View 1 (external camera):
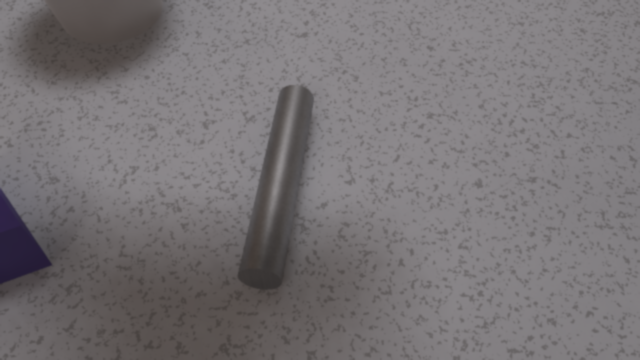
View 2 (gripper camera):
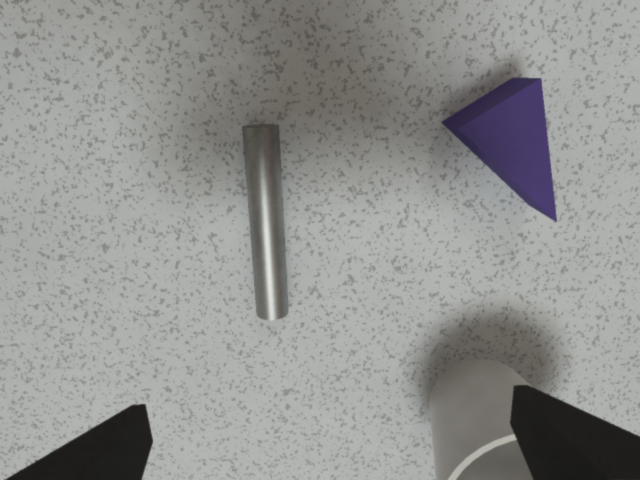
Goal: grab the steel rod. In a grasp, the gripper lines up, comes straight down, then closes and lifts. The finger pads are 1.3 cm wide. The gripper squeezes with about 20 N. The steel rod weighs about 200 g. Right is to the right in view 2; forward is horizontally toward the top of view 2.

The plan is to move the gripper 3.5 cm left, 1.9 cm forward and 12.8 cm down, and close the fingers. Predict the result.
It's held firmly, and lifts cleanly.

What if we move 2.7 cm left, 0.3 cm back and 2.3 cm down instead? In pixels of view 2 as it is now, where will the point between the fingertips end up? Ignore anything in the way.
(246, 377)

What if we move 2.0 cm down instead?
(328, 372)

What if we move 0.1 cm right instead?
(335, 413)

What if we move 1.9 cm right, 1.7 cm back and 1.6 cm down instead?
(385, 422)
